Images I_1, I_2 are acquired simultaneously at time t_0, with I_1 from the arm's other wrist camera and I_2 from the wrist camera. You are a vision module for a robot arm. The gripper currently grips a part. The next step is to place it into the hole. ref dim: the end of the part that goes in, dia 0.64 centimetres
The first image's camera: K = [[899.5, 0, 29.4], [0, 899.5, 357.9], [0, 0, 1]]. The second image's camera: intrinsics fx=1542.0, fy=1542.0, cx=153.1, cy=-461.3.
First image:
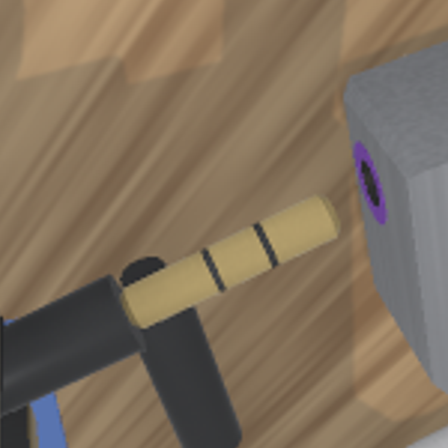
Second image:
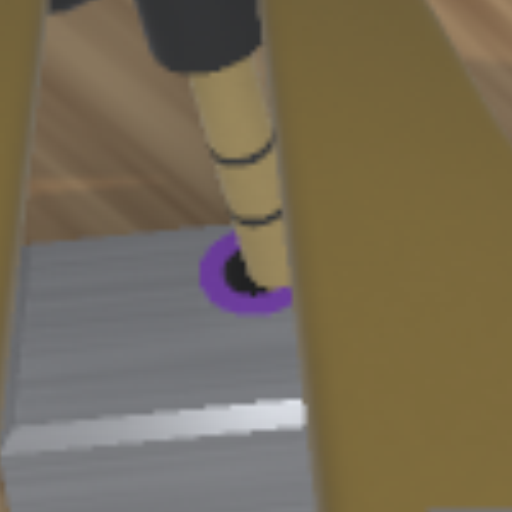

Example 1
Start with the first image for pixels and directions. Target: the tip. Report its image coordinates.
(333, 212)

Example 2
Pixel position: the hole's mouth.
(370, 183)

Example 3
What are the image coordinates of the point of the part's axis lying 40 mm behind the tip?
(63, 342)

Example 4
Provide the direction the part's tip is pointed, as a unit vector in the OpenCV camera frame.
[0.88, -0.42, -0.24]

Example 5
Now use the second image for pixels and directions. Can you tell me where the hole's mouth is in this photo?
(255, 270)

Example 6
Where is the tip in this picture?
(280, 269)

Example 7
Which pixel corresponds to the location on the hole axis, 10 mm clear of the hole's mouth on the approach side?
(245, 193)

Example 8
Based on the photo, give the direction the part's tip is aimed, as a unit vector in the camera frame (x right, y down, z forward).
[0.25, 0.90, 0.35]

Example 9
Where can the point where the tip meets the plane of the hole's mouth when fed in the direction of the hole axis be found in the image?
(286, 323)

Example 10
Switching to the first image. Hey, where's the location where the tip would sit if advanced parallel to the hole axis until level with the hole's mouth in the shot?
(386, 194)

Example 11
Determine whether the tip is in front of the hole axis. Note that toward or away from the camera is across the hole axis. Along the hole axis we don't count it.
yes

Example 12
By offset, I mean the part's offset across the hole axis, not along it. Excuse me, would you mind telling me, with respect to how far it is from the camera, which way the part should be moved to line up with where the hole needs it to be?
Farther from the camera

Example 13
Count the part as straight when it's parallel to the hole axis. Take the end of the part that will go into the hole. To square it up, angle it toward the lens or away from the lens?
Away from the lens

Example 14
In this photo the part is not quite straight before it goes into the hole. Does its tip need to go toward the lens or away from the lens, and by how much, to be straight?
Away from the lens, 2.4°

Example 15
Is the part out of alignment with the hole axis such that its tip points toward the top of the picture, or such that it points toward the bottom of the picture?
up

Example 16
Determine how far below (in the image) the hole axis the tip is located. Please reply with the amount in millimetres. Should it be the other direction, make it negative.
+2.1

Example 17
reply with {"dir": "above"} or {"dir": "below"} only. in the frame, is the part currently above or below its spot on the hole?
{"dir": "below"}
